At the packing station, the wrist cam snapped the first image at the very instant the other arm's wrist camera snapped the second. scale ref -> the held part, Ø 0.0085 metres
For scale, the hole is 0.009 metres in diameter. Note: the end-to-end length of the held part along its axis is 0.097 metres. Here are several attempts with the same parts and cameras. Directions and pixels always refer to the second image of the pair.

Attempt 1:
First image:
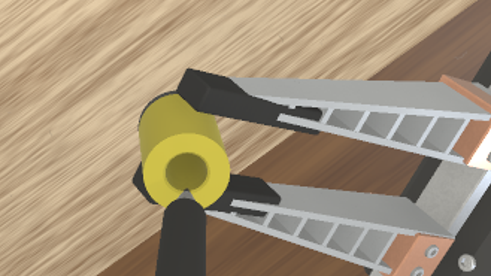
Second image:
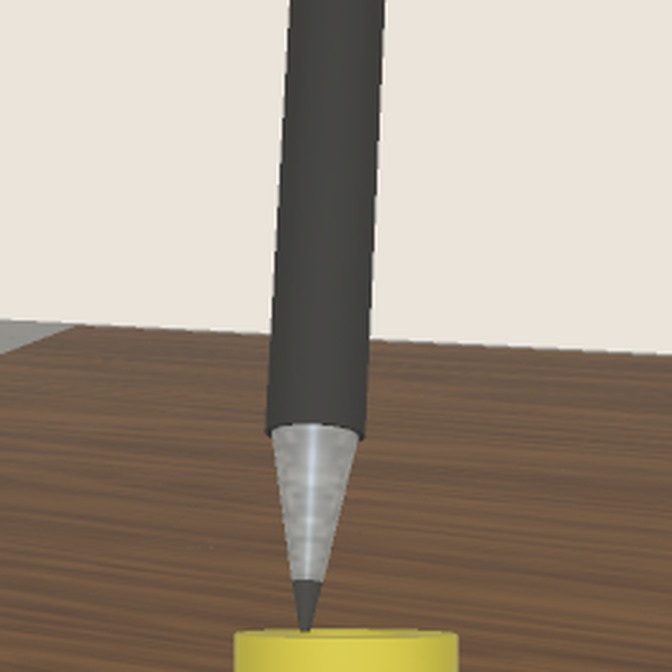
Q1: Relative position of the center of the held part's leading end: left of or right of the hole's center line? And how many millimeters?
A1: Left, 3 mm

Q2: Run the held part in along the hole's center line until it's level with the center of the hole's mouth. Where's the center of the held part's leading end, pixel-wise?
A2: [304, 634]

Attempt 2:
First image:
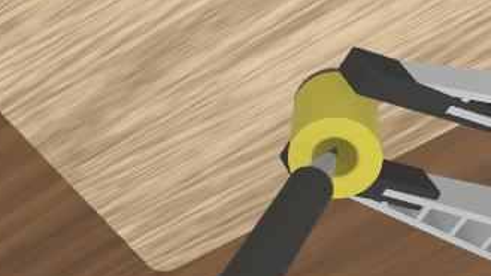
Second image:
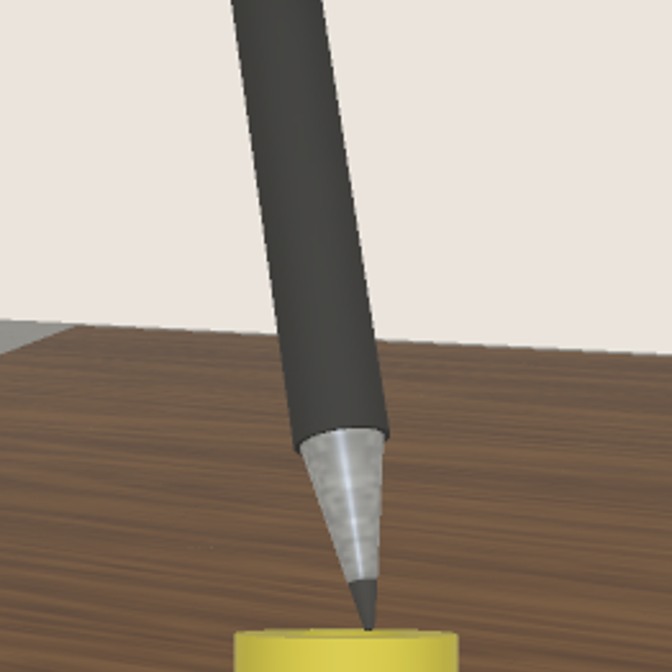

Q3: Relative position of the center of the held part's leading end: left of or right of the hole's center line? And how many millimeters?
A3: Right, 2 mm

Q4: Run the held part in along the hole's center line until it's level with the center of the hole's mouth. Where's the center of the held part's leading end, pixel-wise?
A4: [369, 633]
